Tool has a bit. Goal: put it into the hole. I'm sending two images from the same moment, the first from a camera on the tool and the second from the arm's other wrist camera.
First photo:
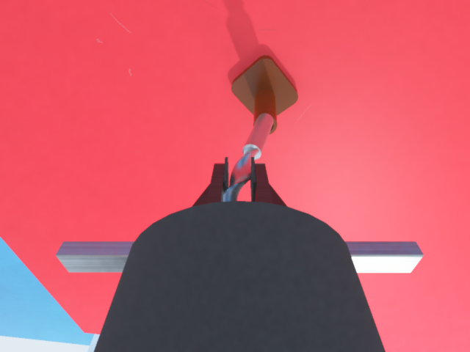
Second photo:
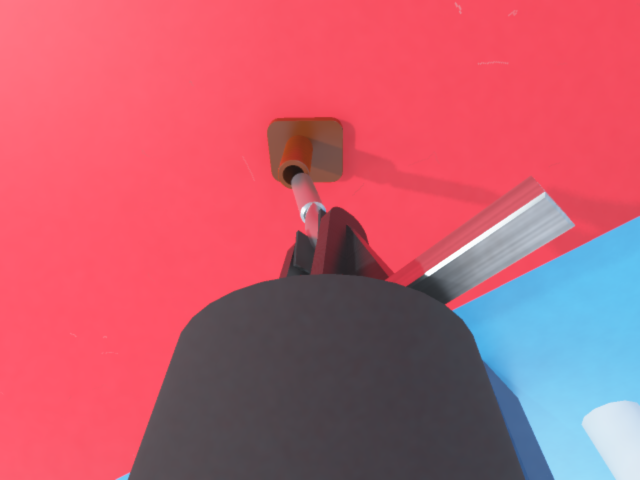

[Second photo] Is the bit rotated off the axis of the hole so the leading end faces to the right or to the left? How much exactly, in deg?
10 degrees left
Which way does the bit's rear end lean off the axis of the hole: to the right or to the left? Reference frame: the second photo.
Right
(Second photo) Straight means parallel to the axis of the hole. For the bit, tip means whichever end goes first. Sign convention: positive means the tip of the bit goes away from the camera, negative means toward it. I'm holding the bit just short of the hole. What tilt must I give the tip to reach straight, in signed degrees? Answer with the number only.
-9
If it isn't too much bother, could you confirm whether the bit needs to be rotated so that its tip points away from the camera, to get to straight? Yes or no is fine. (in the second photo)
No
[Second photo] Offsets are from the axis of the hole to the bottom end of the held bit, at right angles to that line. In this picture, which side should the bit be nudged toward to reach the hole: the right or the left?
It should be nudged toward the left.
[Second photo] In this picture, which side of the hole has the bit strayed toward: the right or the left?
It has strayed toward the right.
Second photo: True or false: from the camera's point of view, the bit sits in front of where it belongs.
False
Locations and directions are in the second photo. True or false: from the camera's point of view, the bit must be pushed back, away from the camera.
False
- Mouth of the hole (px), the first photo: (265, 125)
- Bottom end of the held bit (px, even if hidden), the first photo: (265, 120)
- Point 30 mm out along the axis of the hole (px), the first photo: (265, 157)
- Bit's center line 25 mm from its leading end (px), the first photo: (256, 141)
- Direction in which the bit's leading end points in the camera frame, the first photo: [0.27, -0.63, 0.73]
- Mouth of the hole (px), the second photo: (293, 175)
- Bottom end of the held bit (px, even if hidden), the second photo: (301, 182)
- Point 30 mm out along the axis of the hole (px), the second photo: (286, 208)
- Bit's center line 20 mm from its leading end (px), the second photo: (307, 198)
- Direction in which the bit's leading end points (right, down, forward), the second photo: [-0.18, -0.48, 0.86]
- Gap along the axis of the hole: 1.0 mm
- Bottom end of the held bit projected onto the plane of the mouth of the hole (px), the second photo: (301, 181)
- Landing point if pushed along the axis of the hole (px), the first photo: (265, 119)
